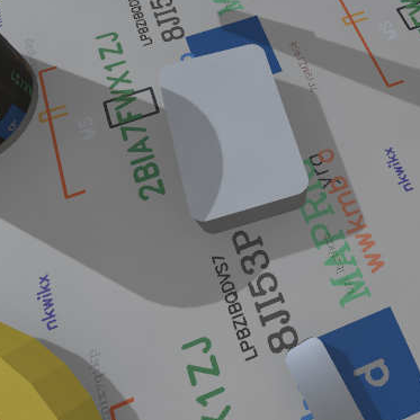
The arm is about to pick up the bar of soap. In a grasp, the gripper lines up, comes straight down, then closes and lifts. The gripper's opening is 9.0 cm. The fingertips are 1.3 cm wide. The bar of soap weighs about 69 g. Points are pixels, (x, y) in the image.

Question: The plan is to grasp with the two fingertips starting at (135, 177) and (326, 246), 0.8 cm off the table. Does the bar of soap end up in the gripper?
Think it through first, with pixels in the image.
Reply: Way in: clear.
The fingers overlap it by 1.5 cm from their tips.
They meet a corner or a slope.
That's too steep for friction to hold.
Answer: No.
